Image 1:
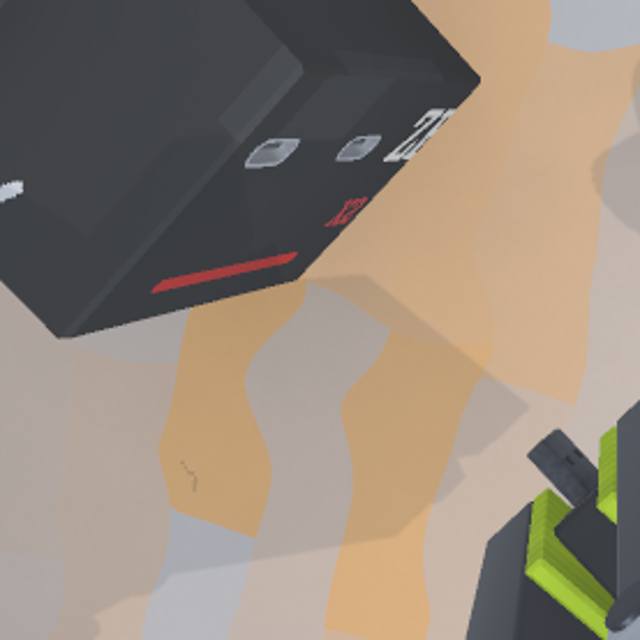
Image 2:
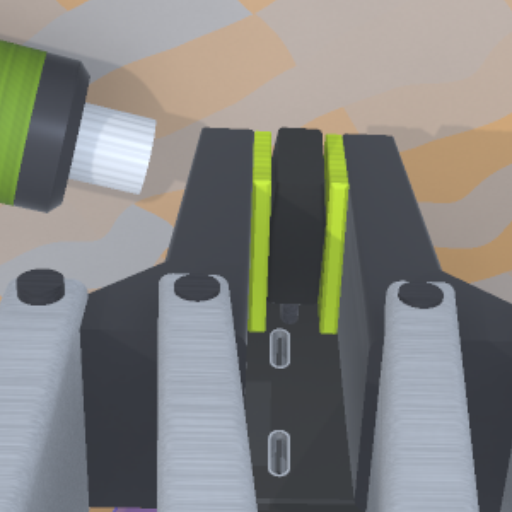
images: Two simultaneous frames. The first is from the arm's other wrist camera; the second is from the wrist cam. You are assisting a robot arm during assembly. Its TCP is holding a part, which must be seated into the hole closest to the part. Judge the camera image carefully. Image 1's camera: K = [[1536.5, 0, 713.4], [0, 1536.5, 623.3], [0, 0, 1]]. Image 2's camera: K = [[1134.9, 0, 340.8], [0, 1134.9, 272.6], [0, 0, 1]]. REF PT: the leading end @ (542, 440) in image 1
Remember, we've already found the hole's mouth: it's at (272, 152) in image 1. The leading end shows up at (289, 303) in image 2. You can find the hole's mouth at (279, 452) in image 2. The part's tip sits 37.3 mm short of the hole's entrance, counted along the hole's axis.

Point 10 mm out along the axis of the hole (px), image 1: (346, 232)
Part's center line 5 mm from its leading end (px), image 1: (576, 477)
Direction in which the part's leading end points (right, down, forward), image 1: [-0.67, -0.73, -0.14]
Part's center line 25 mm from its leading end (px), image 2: (298, 174)
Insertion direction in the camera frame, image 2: [-0.08, 0.70, 0.71]
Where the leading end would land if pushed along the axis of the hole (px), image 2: (278, 452)
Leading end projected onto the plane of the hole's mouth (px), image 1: (273, 152)

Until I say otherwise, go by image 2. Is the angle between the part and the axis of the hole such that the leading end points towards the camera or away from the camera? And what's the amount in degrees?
Away, 0.1°

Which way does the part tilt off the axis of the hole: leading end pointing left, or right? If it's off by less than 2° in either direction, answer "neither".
neither

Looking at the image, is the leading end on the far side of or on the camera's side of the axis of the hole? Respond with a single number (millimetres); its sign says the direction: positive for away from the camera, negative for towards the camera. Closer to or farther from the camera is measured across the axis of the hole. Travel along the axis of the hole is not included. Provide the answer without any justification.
0.1

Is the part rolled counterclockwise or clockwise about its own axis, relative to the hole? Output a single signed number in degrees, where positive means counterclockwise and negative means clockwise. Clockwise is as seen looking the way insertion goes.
0.0
